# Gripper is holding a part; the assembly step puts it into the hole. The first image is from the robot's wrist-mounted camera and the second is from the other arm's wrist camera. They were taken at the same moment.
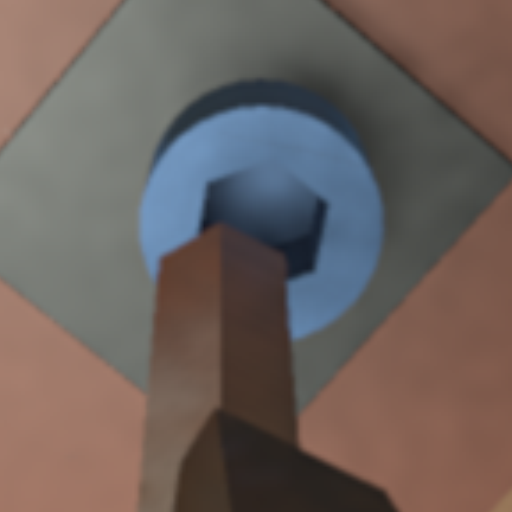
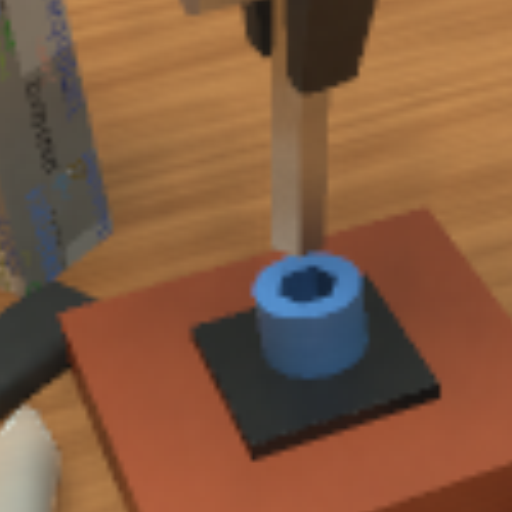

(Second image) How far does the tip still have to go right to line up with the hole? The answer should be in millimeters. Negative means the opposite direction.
1

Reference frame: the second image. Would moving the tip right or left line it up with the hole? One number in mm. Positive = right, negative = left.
1

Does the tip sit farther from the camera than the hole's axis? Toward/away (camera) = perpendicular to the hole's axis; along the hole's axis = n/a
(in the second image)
no

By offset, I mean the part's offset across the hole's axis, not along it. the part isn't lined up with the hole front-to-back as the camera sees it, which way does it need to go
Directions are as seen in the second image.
back, away from the camera

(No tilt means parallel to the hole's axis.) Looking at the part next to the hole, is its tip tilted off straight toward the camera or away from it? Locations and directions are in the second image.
Its tip is tilted off away from the camera.

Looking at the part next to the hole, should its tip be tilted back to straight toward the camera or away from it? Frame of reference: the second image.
Its tip should be tilted back toward the camera.

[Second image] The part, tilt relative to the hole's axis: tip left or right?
left

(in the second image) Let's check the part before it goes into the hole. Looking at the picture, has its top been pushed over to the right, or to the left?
Right

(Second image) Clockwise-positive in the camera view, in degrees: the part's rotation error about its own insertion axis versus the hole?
-11°

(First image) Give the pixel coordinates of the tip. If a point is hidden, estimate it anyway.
[222, 286]

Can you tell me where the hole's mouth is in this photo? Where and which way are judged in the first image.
[261, 227]

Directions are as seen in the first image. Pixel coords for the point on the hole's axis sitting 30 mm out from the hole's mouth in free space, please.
[266, 350]

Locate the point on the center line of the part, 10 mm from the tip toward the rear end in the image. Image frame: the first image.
[222, 349]

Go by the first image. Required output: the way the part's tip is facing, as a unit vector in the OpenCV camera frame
[0.00, -0.40, 0.92]

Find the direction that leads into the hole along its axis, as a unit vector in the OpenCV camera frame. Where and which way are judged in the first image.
[0.01, -0.27, 0.96]

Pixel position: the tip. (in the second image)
[298, 241]

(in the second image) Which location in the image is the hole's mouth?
[307, 285]

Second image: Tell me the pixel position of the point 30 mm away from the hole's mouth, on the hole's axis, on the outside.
[286, 134]

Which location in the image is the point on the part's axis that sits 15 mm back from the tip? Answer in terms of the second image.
[299, 167]

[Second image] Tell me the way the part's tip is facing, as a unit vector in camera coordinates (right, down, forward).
[-0.11, 0.77, 0.63]

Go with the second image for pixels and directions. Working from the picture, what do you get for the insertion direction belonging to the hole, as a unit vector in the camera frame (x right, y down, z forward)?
[0.02, 0.80, 0.60]

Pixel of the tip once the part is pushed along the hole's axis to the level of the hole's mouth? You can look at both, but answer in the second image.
[305, 296]

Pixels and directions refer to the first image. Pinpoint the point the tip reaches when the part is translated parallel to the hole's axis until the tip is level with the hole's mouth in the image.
[223, 244]

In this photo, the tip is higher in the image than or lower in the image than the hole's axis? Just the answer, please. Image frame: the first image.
lower

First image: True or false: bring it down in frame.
False
